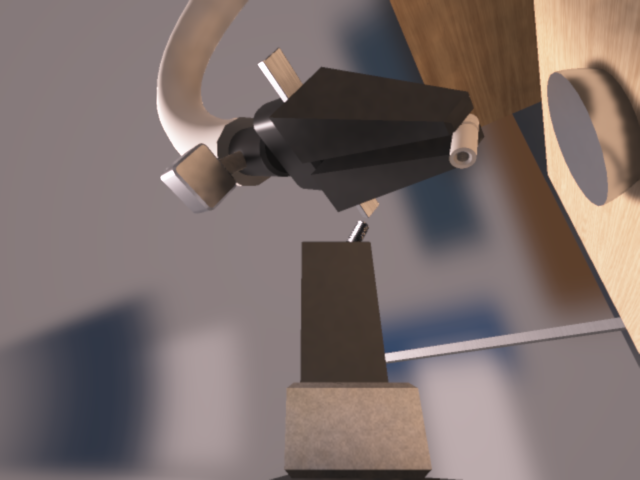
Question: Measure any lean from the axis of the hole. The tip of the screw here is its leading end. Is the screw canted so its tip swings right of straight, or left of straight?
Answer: Right

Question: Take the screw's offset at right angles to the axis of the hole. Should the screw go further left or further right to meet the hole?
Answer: right

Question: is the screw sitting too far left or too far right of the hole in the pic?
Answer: too far left

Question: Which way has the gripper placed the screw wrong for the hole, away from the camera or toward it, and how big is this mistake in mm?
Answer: Toward the camera, 2.9 mm.

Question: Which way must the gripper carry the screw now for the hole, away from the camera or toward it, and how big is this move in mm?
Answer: Away from the camera, 2.9 mm.
